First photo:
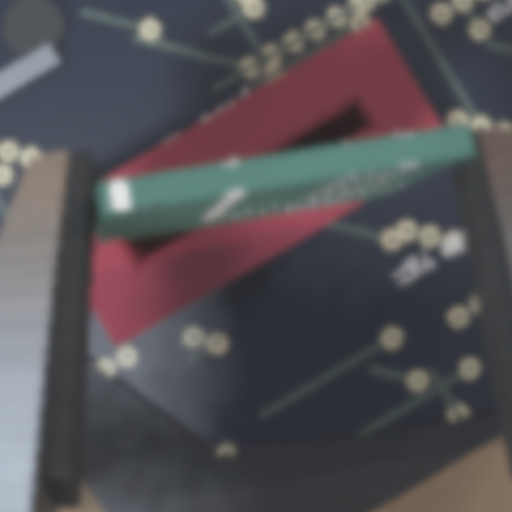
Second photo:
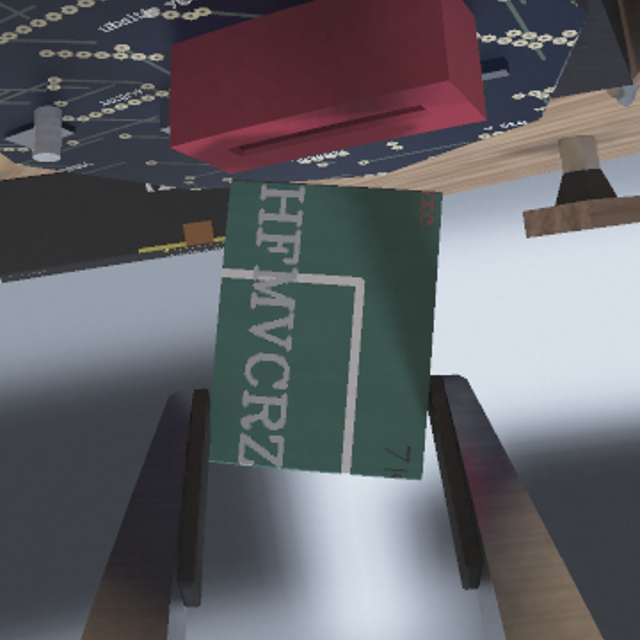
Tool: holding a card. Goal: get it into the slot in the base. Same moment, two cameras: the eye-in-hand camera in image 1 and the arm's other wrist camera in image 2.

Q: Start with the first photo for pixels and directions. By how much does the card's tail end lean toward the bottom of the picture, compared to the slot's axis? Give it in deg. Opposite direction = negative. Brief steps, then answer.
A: Leading end at [236, 209]
30 mm back along its center line: [286, 171]
If it were straight, that would be at [223, 205]
The difference has a component of 34.6 px toward the top of the picture
At about 15.71 px/mm, that's 34.6 / 15.71 = 2.2 mm
Its tail end leans asin(2.2 / 30) = 4° that way, so its leading end points toward the bottom of the picture
Answer: -4
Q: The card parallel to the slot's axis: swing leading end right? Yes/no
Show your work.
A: Leading end at [236, 209]
30 mm back along its center line: [286, 171]
If it were straight, that would be at [223, 205]
The difference has a component of 62.6 px right
At about 15.73 px/mm, that's 62.6 / 15.73 = 4.0 mm
Its tail end leans asin(4.0 / 30) = 8° that way, so its leading end points left
Answer: yes
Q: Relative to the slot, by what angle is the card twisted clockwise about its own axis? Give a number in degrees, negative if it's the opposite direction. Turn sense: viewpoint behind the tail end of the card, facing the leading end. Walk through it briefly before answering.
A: Across its leading end, its midline runs from [234, 196] to [239, 221]
Matched to the slot, that would run from [230, 198] to [243, 219]
So it's rolled about 21° clockwise
Answer: 21
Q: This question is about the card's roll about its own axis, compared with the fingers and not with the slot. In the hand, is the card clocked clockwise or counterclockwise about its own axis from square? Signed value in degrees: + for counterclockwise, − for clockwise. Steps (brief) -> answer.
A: Across its leading end, its midline runs from [234, 196] to [239, 221]
Square in the fingers, that would run from [236, 196] to [237, 221]
So it's rolled about 7° counterclockwise
Answer: 7
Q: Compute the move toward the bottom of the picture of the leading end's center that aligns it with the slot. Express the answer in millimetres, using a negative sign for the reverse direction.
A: -2.4
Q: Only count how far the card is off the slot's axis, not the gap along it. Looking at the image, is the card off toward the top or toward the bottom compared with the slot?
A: It's off toward the bottom of the image.
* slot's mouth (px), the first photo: [246, 183]
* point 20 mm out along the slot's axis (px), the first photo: [240, 176]
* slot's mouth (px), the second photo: [326, 131]
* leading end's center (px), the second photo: [336, 186]
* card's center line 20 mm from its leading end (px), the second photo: [322, 363]
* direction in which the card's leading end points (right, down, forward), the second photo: [0.08, -0.99, 0.07]
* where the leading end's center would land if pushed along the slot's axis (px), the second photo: [332, 124]
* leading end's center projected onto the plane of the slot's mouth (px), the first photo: [239, 209]
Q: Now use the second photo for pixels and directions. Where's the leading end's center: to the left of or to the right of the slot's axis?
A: right
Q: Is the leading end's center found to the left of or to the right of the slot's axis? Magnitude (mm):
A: 0.9 mm right
